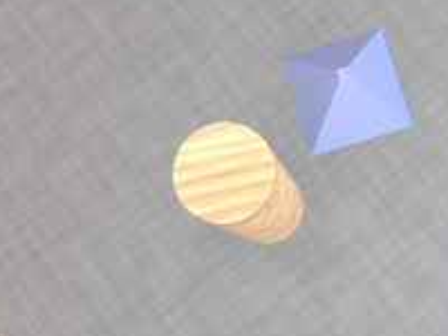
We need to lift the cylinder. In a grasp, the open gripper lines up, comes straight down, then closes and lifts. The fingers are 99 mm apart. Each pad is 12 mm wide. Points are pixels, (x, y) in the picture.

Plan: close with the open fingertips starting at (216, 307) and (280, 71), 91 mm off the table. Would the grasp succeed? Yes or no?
Yes
